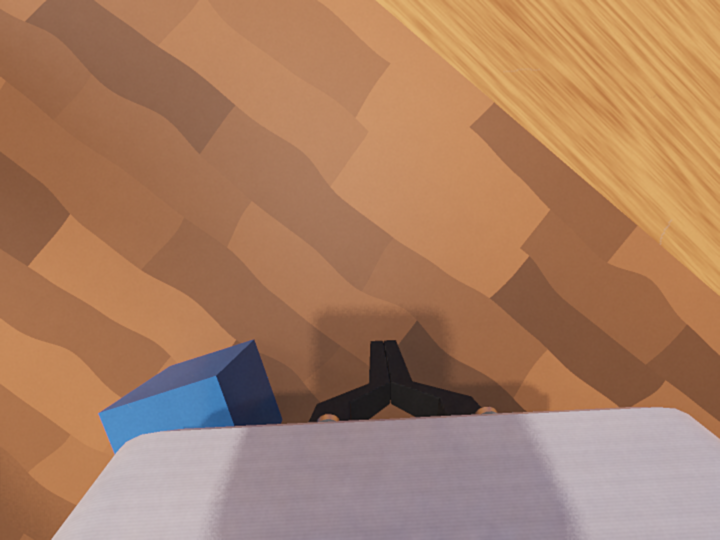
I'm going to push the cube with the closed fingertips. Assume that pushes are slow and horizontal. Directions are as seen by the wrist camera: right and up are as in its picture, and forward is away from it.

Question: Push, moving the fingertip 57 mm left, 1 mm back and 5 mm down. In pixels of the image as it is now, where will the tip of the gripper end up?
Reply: (233, 364)

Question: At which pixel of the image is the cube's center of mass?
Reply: (206, 416)

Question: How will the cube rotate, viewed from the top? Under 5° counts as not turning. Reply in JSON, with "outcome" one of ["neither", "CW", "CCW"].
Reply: {"outcome": "CCW"}
